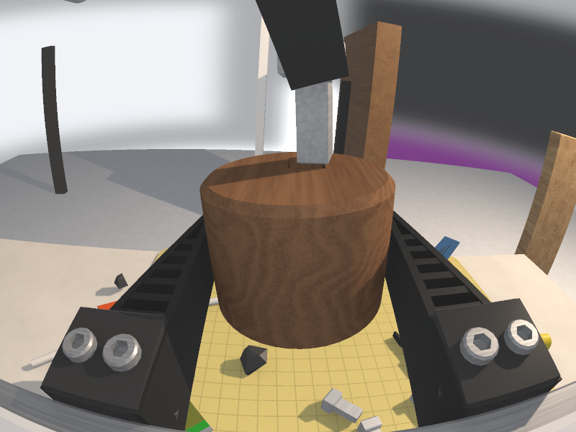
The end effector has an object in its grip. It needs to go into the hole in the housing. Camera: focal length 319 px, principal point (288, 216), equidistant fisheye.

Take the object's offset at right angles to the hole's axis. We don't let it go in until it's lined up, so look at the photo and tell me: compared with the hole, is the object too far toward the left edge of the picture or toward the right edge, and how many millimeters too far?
Toward the right edge, 2.2 mm
